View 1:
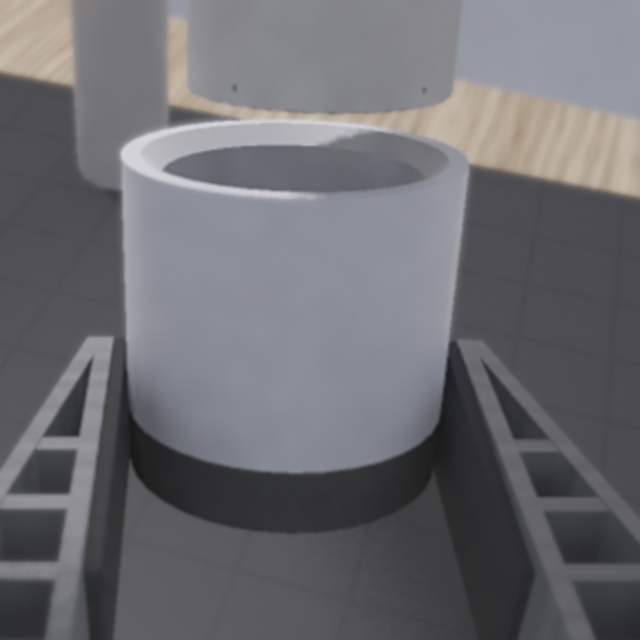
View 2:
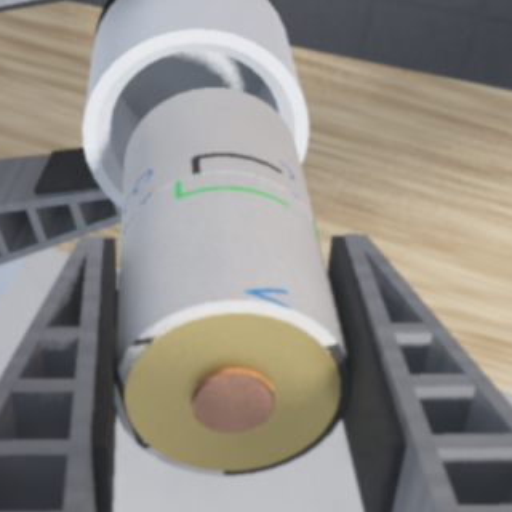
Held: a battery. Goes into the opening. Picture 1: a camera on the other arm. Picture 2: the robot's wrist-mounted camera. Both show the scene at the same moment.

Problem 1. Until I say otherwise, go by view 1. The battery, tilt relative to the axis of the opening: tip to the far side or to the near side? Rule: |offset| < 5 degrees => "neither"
neither
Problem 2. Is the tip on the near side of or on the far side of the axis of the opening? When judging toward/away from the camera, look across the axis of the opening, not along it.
Far side
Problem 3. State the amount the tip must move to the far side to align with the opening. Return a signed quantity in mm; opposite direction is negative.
-1.9
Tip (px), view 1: (318, 91)
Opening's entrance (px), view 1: (293, 153)
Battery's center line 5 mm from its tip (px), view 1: (321, 37)
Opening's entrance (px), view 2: (195, 138)
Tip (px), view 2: (211, 167)
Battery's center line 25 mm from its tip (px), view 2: (220, 264)
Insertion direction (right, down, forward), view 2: [-0.01, -0.62, 0.78]
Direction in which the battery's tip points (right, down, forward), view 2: [-0.01, -0.62, 0.78]
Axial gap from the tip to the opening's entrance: 5.7 mm
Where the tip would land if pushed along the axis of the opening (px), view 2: (209, 149)
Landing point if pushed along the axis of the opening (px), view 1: (315, 149)
